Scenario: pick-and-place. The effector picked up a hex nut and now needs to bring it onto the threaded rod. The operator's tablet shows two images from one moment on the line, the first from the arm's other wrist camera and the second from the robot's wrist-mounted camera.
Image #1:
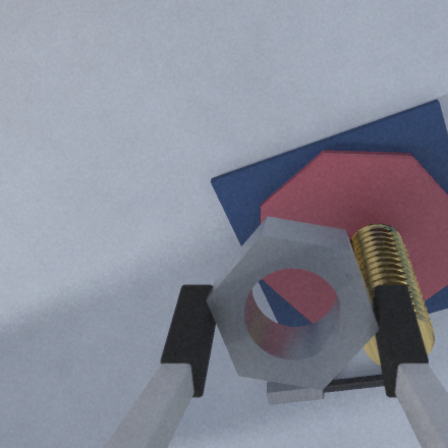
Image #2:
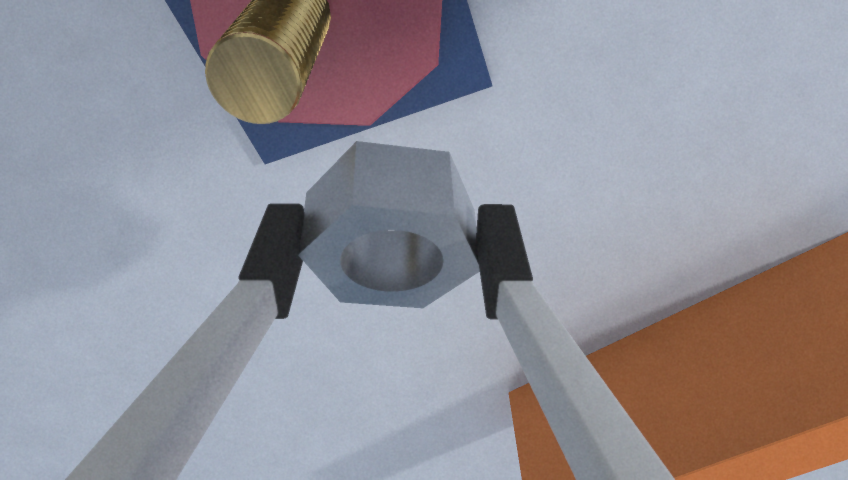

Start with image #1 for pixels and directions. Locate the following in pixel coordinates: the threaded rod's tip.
(399, 342)
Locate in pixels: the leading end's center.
(294, 286)
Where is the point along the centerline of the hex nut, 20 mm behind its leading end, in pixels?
(292, 314)
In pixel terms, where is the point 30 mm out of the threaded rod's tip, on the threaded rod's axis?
(416, 413)
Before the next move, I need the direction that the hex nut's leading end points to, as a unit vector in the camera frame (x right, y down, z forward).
[0.02, -0.22, 0.98]
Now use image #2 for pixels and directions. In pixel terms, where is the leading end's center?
(392, 200)
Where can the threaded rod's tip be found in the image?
(252, 81)
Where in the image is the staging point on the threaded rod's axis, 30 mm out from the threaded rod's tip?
(218, 138)
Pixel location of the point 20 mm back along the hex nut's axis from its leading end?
(392, 261)
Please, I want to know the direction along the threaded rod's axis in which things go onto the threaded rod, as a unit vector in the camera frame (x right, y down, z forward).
[0.00, -0.61, 0.79]
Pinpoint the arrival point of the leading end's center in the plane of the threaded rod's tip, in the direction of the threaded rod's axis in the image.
(393, 181)
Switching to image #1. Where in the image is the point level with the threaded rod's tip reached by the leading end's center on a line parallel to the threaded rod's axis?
(294, 269)
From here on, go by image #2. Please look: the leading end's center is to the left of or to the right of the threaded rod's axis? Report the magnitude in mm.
Right, 41.1 mm
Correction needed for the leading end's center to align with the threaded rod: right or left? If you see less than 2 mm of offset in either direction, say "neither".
Left
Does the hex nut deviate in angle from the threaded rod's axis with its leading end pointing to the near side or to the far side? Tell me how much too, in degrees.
Near side, 13°
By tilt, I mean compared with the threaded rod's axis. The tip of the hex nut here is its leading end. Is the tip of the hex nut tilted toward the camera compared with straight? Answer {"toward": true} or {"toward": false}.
{"toward": true}
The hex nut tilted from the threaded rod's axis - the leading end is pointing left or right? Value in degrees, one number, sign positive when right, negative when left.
-6
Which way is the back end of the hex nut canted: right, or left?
It's canted right.
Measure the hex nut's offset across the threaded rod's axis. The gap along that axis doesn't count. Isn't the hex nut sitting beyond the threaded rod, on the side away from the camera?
Yes
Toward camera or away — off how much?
15.8 mm away from the camera.
